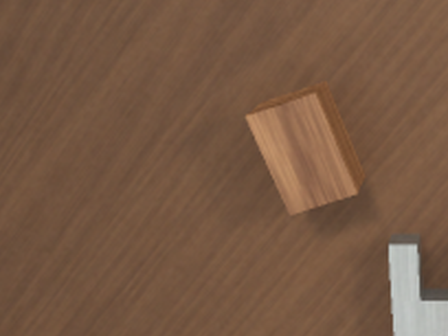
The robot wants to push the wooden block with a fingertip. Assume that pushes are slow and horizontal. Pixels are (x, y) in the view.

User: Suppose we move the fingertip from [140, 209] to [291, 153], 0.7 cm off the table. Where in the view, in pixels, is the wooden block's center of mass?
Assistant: [308, 147]

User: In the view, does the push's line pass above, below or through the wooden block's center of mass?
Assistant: Through it

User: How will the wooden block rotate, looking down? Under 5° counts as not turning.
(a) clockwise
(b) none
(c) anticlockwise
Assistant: b
